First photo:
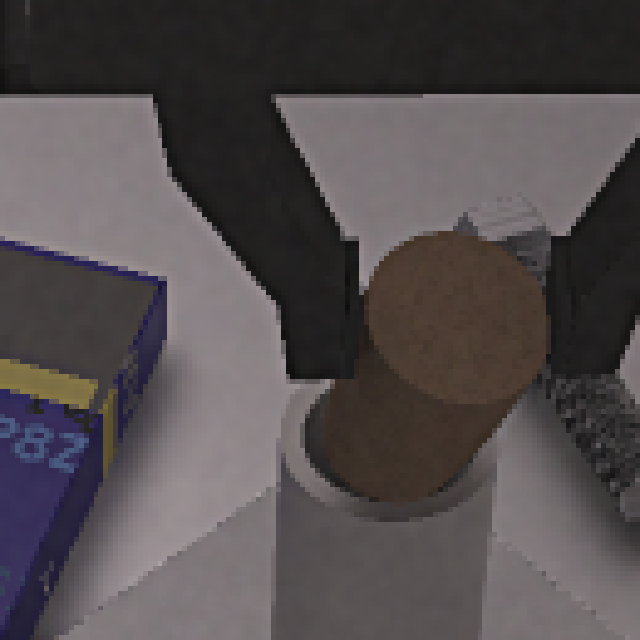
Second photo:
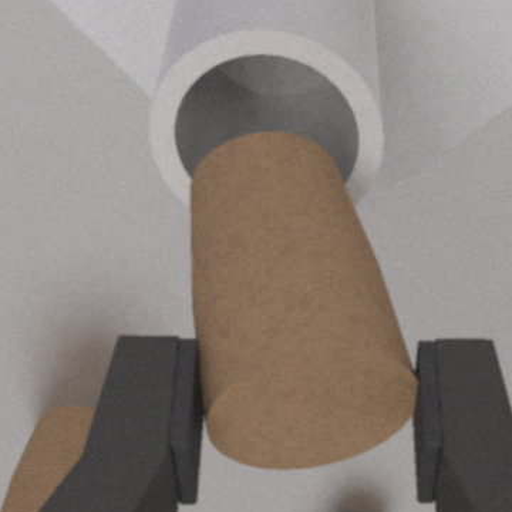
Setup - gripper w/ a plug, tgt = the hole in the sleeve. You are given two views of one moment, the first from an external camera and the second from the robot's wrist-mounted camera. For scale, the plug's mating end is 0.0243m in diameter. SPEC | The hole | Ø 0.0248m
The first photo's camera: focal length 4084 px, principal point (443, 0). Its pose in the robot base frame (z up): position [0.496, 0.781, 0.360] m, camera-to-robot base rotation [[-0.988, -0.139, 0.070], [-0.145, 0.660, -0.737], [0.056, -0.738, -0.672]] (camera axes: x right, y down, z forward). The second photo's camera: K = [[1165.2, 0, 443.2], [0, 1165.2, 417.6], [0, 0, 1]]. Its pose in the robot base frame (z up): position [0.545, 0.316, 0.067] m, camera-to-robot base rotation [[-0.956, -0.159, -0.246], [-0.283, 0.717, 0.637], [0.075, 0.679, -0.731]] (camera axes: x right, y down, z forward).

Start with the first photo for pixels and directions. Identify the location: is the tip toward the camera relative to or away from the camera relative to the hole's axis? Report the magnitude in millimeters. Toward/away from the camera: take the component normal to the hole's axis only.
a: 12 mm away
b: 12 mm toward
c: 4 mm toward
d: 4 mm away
c
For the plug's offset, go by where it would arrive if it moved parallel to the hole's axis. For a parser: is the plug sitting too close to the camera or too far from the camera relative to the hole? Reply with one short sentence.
It is too close to the camera.
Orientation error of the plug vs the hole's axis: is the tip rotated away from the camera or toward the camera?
Away
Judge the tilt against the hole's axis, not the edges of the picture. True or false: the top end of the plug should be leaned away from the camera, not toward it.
True
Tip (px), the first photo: (390, 438)
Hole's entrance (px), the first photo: (389, 436)
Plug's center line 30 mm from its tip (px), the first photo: (445, 340)
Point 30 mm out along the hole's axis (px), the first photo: (400, 290)
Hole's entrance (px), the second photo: (267, 140)
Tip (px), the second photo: (264, 186)
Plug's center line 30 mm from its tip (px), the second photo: (304, 367)
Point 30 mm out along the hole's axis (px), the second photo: (258, 270)
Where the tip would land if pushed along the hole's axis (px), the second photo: (266, 169)
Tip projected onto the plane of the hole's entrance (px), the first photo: (389, 460)
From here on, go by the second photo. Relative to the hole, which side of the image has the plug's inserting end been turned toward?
Left
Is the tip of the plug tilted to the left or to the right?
The tip is tilted to the left.
